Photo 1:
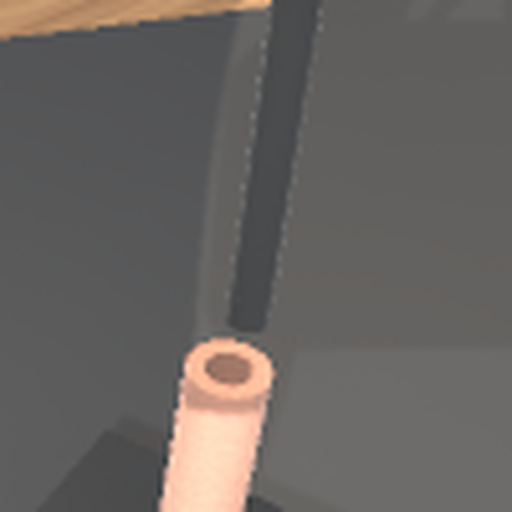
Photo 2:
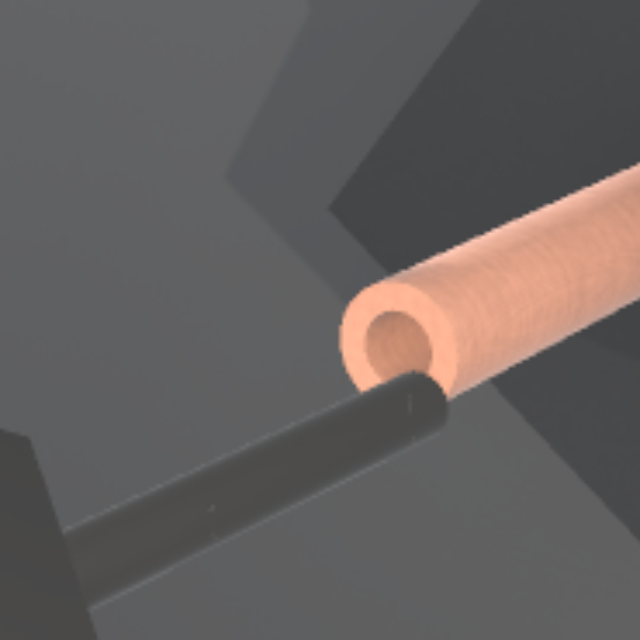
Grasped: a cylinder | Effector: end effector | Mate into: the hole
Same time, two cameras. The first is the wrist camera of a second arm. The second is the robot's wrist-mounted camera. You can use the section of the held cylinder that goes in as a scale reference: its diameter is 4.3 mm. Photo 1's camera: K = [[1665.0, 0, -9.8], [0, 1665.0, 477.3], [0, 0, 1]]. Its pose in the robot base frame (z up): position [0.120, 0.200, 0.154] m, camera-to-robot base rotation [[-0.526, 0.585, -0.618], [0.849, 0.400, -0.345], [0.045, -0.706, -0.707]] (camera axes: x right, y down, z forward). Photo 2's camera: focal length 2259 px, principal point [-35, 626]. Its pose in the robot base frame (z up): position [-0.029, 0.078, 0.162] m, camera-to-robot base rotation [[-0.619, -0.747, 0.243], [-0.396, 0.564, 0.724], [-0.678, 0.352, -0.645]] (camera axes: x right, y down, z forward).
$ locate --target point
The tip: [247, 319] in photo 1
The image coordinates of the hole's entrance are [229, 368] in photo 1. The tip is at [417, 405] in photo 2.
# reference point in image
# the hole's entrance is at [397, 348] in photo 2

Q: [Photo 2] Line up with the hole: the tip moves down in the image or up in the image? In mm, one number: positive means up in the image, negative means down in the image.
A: 4
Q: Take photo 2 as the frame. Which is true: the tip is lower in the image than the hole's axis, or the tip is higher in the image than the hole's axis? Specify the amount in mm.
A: lower, 4 mm
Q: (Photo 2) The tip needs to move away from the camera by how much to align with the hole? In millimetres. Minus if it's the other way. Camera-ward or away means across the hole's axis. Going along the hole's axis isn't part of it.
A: 2
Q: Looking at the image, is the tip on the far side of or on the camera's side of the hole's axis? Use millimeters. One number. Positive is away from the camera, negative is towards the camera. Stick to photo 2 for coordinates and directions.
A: -2
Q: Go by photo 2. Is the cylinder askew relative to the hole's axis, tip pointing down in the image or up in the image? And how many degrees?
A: down, 1°
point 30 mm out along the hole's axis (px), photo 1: [280, 103]
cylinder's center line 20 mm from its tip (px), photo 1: [274, 146]
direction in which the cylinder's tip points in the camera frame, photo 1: [-0.01, 0.71, 0.70]
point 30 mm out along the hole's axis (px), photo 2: [86, 502]
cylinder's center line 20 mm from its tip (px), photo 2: [219, 500]
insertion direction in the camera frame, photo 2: [0.68, -0.35, 0.65]
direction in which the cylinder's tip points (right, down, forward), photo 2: [0.67, -0.33, 0.66]
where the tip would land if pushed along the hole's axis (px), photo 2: [446, 390]
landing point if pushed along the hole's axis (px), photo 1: [242, 344]
